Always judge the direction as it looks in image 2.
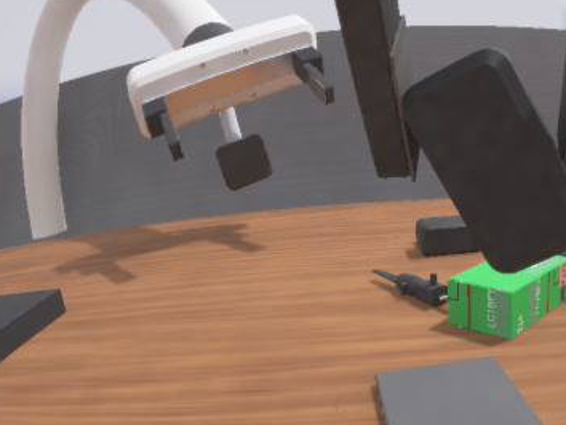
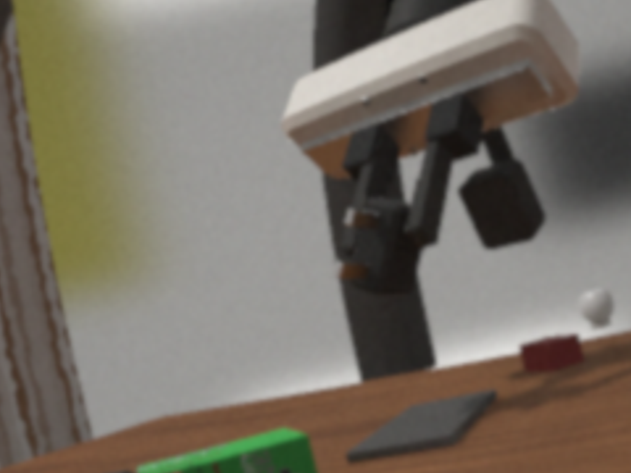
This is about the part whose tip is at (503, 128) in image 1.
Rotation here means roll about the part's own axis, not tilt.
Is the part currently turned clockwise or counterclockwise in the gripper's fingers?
Clockwise

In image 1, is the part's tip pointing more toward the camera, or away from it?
Away
